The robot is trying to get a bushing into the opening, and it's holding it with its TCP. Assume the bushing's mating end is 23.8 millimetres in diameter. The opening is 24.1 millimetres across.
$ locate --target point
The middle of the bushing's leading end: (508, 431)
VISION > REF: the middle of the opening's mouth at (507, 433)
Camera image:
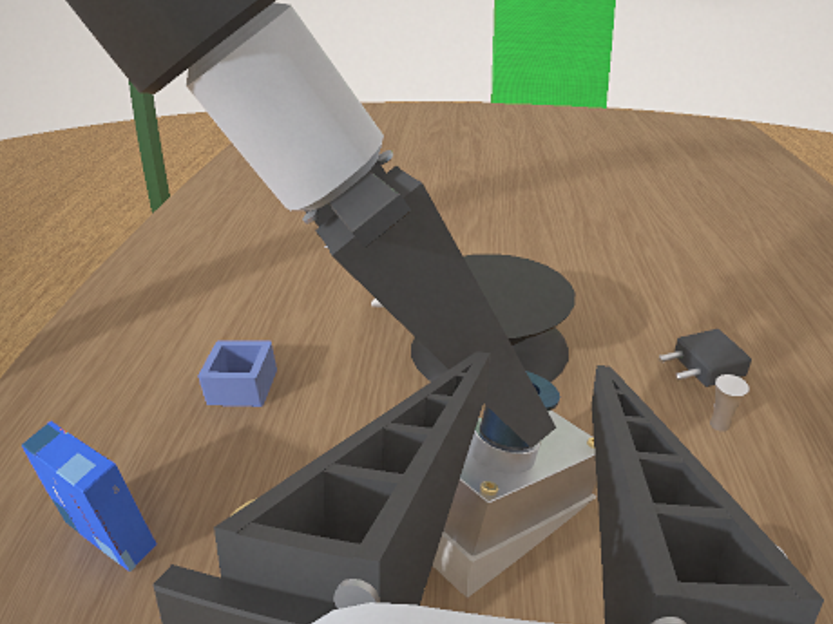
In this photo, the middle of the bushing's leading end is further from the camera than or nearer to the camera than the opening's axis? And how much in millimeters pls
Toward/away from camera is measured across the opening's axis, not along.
Further, 0.1 mm

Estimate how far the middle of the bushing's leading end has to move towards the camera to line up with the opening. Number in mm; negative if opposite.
0.1

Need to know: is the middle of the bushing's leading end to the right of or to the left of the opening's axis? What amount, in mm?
0.0 mm

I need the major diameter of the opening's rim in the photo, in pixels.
58 px

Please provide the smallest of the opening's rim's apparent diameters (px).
29 px

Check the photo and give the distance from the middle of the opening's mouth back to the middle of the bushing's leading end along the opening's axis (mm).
1.1 mm

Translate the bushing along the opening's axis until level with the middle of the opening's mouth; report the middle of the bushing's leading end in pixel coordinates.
(507, 433)

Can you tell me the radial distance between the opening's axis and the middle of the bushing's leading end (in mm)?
0.1 mm
